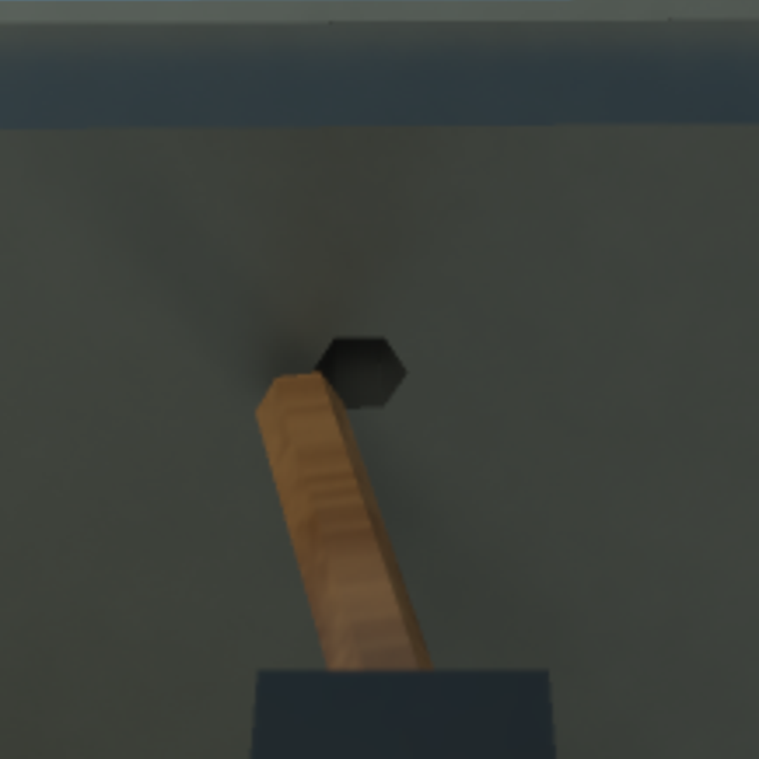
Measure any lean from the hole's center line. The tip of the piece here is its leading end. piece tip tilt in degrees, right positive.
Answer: -10
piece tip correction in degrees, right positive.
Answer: 10
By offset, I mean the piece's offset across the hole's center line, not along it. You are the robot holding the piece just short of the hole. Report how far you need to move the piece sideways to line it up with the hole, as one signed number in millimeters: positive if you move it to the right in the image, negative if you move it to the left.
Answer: +5.4 mm
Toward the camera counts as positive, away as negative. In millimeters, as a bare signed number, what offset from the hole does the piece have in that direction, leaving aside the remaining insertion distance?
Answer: -1.7
